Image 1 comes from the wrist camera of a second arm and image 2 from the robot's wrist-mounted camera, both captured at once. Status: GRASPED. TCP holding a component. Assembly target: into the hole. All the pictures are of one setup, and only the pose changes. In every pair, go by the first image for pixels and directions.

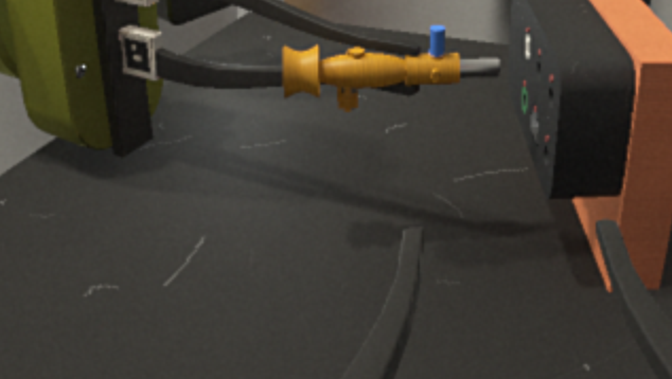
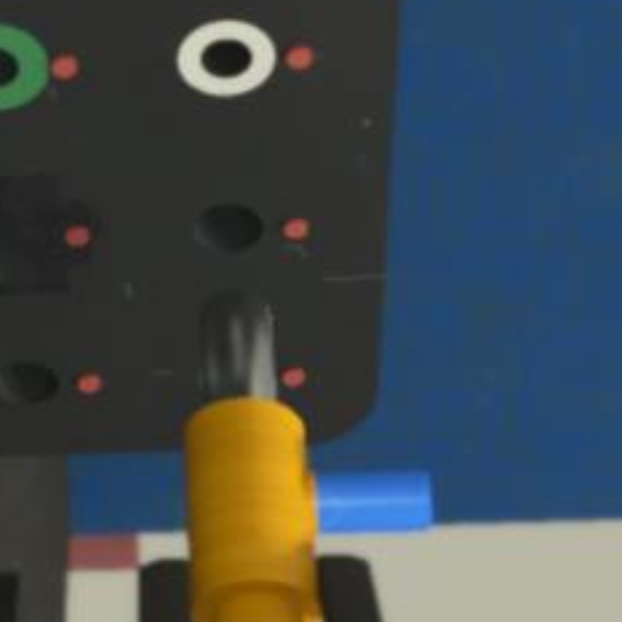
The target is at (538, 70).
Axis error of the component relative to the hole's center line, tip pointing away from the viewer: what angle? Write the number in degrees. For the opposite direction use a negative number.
2.2

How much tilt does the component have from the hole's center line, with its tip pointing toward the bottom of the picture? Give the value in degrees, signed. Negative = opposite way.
-1.0

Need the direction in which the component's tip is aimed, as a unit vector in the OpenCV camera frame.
[0.99, -0.02, 0.11]

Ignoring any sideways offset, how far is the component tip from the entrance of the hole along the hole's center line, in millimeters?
11.9 mm

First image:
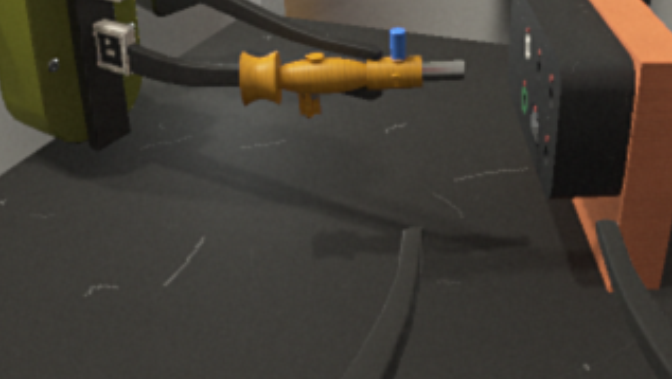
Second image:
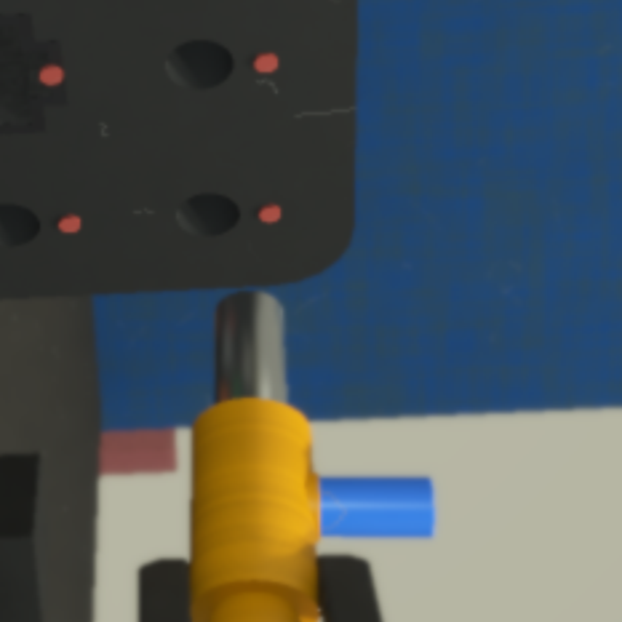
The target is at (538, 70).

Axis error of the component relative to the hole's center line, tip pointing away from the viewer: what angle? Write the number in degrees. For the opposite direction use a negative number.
-1.2

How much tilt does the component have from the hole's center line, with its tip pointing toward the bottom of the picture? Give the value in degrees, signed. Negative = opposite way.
-2.2

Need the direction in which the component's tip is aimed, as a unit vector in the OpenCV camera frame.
[1.00, -0.04, 0.05]

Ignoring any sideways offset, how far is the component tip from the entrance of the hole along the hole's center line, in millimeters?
23.3 mm

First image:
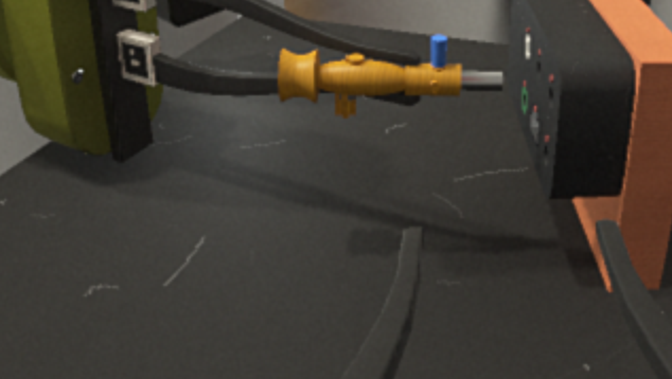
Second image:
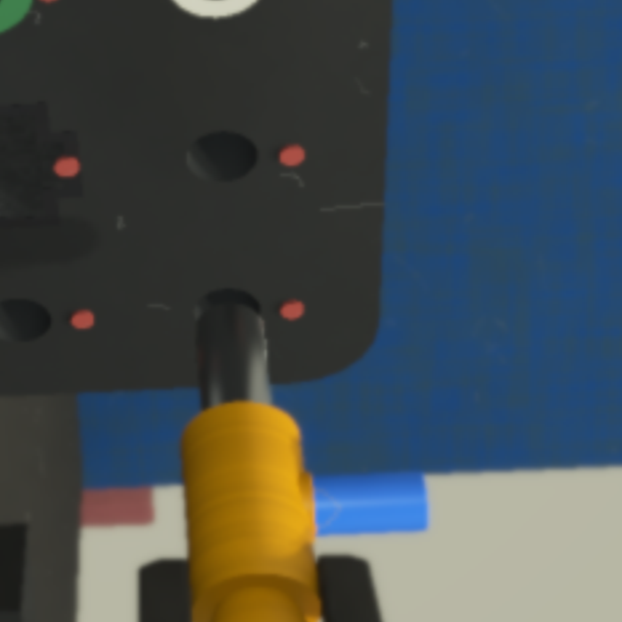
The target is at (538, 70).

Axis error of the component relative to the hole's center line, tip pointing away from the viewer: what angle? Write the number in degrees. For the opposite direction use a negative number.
-2.3

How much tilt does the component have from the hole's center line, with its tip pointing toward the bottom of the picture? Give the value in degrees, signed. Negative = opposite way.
1.9

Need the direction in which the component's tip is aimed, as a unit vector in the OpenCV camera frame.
[1.00, 0.03, 0.03]

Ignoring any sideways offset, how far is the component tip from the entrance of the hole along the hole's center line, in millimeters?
12.2 mm

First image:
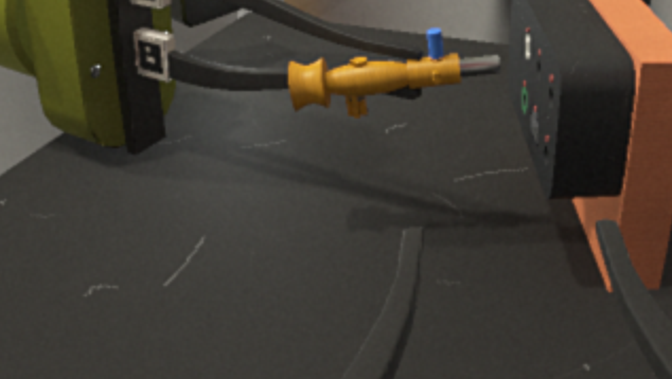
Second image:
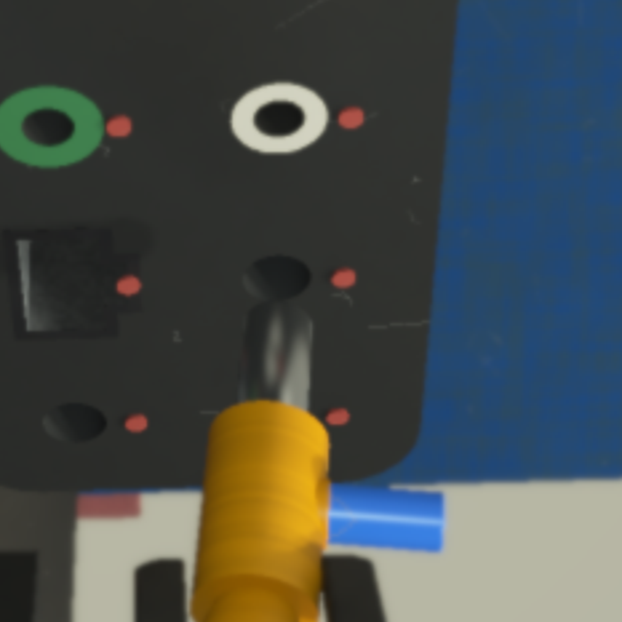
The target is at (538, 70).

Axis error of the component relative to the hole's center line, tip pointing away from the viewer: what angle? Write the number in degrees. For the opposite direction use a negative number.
-5.1

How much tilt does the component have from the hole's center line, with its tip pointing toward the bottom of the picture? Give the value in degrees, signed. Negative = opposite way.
-5.9

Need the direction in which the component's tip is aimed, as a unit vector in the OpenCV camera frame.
[0.99, -0.11, -0.01]

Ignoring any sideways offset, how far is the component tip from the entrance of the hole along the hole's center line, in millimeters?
11.0 mm

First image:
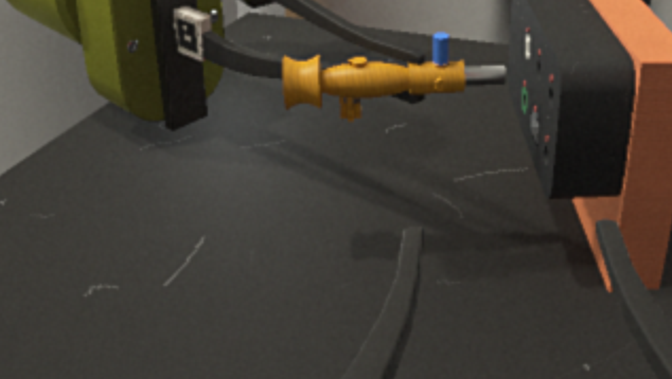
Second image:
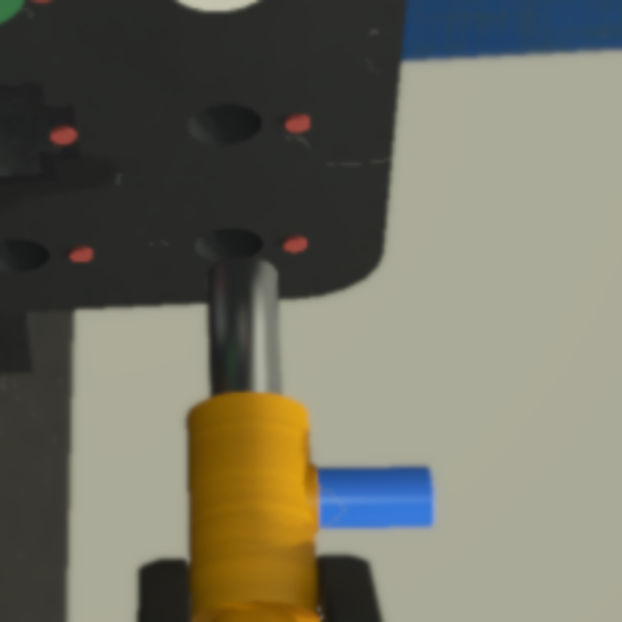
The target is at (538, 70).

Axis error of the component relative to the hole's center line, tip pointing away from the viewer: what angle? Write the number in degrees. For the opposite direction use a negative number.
0.8

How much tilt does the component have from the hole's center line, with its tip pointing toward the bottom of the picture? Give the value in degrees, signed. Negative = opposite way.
-1.9

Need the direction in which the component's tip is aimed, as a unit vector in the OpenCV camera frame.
[1.00, -0.04, 0.08]

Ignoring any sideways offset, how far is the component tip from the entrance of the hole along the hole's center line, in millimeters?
11.1 mm
